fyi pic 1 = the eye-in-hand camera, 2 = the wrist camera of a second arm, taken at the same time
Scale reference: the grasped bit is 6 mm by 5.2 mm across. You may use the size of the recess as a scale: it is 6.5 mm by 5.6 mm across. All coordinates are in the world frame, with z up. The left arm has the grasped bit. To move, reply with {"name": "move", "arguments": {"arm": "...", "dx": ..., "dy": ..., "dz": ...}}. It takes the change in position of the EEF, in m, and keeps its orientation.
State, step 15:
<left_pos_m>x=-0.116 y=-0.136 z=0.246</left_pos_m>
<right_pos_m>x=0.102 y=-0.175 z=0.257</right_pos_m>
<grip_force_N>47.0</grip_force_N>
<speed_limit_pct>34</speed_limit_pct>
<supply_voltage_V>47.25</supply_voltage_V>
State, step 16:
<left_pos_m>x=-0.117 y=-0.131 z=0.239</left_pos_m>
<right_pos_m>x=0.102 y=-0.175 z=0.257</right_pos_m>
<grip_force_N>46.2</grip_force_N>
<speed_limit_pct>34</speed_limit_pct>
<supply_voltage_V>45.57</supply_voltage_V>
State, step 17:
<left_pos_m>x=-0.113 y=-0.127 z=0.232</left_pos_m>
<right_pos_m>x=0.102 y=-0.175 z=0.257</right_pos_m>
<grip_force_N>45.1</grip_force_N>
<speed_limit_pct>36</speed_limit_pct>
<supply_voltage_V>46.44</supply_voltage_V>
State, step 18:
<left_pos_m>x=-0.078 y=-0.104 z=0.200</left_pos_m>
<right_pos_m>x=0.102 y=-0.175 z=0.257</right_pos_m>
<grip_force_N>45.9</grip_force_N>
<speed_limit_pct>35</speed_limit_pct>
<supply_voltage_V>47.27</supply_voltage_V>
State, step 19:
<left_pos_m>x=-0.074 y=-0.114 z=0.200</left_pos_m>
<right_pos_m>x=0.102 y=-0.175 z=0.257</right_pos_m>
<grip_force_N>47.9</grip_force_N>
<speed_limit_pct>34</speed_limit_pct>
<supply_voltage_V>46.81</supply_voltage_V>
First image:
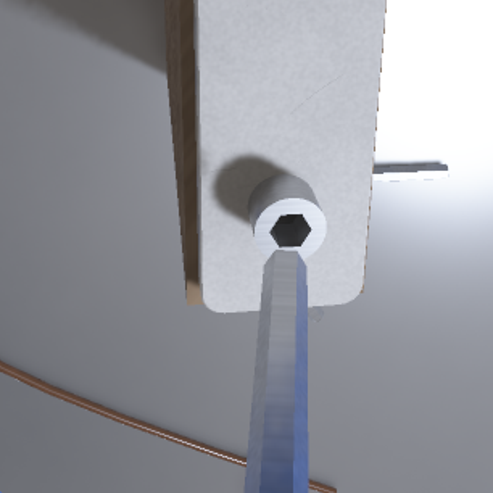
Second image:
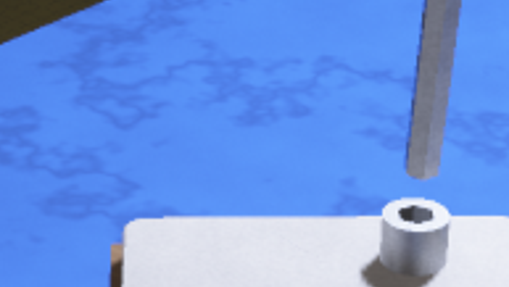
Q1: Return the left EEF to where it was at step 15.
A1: {"name": "move", "arguments": {"arm": "left", "dx": -0.042, "dy": -0.022, "dz": 0.046}}
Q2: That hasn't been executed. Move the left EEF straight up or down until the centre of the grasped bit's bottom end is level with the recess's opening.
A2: {"name": "move", "arguments": {"arm": "left", "dx": 0.000, "dy": 0.000, "dz": -0.009}}
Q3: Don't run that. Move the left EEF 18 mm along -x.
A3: {"name": "move", "arguments": {"arm": "left", "dx": -0.018, "dy": 0.000, "dz": 0.000}}
